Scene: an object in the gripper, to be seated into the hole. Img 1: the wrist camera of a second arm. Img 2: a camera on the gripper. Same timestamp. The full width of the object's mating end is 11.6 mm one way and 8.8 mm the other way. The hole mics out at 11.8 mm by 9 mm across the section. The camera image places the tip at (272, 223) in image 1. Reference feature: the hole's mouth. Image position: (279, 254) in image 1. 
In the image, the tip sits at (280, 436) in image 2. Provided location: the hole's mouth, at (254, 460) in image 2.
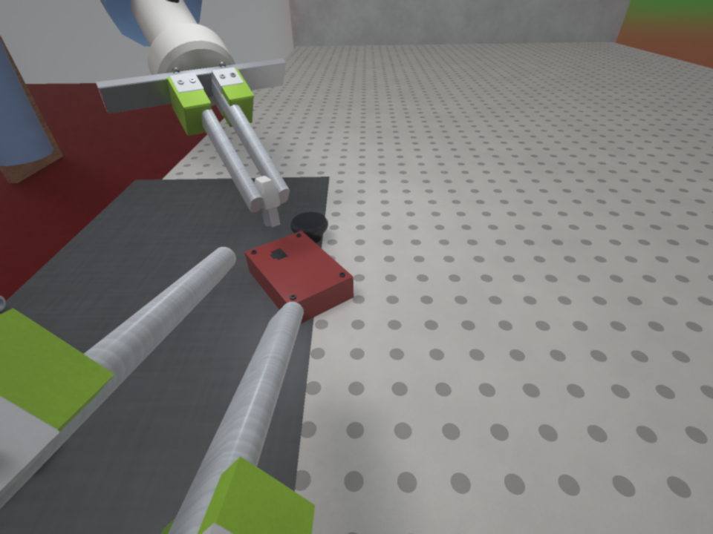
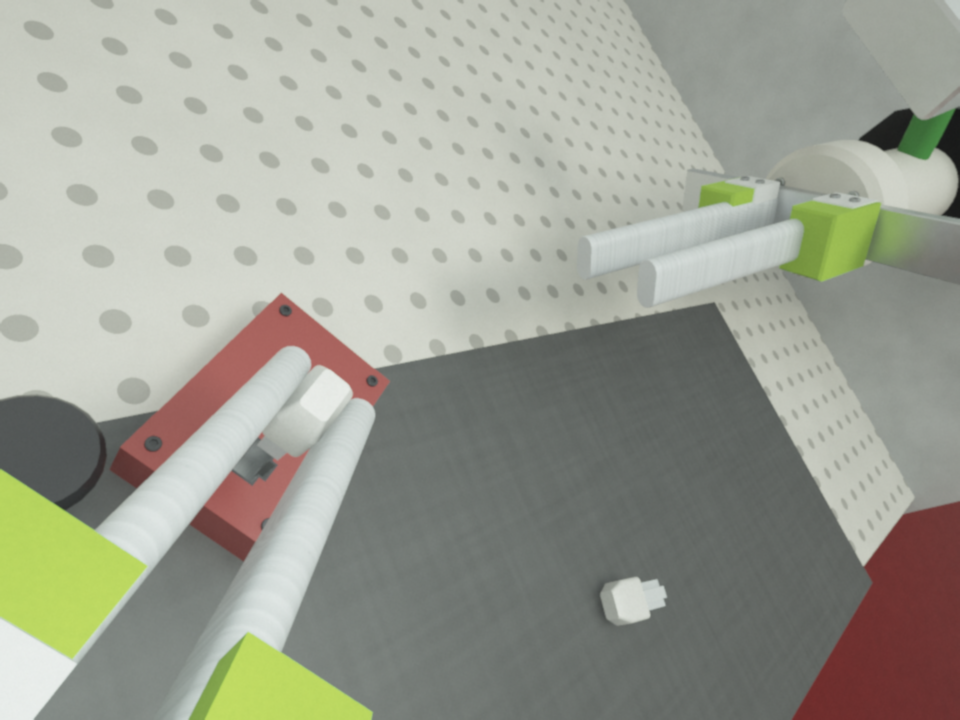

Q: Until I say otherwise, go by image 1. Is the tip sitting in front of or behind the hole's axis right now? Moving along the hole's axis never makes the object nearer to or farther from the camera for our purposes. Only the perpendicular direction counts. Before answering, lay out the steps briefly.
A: Image 1: tip at (272, 223), hole at (279, 254)
Image 2: tip at (280, 436), hole at (254, 460)
Let g be the gap along the axis, d the offset away from image 1's camera, and s the offset to the right in image 1
s ≈ -0.7 mm
In image 1 it looks 22.7 mm out along the axis: 0.82 g + 0.57 d = 22.7
In image 2 it looks 8.8 mm out along the axis: 0.41 g - 0.88 d + 0.22 s = 8.8
Solving: g = 26.3 mm, d = 2.1 mm
Final answer: behind

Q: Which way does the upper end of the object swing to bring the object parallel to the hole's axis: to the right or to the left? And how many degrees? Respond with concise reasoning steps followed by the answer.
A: Tip at (272, 223)
30 mm back along its center line: (264, 183)
If it were straight, that would be at (265, 184)
The difference has a component of 1.5 px to the left
At about 1.52 px/mm, that's 1.5 / 1.52 = 1.0 mm
Its upper end leans asin(1.0 / 30) = 2° that way, so its tip points to the right
Final answer: right, 2°

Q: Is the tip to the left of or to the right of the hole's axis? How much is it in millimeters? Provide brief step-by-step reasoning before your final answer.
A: Tip at (272, 223), hole at (279, 254)
Gap along the axis ≈ 26.2 mm
Pushed straight in, it lands at (278, 252)
Its miss has a component of 1.0 px to the left
Scale that way ≈ 1.34 px/mm
Offset = 1.0 / 1.34 = 0.7 mm
Final answer: left, 0.7 mm

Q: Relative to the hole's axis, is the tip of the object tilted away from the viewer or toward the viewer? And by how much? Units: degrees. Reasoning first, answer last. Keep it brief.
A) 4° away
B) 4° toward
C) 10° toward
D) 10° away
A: If it were straight, the object would be seen about 60° from end-on
It's seen about 64° from end-on
Its upper end leans 64 - 60 = 4° away from the viewer, so its tip points toward the viewer
Final answer: B
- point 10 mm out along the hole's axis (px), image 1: (277, 243)
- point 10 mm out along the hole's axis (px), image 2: (265, 449)
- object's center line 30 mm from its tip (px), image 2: (320, 399)
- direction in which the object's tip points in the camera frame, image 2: [-0.56, 0.38, 0.74]
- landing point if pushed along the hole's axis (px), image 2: (249, 466)

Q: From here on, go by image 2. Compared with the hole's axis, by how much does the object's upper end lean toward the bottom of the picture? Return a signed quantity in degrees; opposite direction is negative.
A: +4

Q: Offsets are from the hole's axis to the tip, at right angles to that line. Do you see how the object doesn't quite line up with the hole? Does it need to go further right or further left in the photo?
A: It needs to go further right.

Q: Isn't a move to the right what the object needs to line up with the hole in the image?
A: Yes
